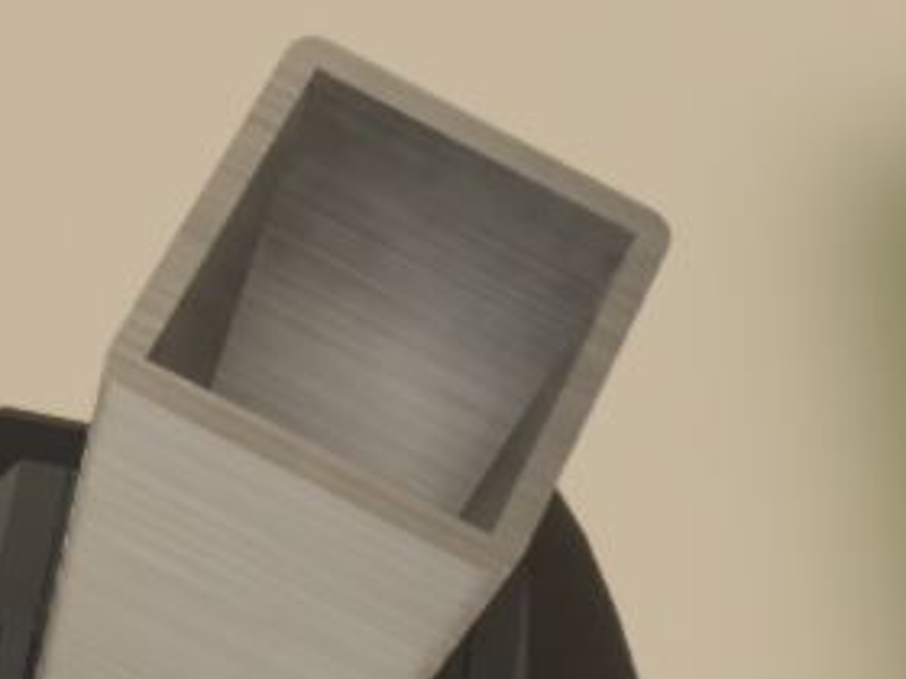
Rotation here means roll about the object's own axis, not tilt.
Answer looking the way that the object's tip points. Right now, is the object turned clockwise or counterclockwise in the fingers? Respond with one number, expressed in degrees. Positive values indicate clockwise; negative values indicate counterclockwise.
-17
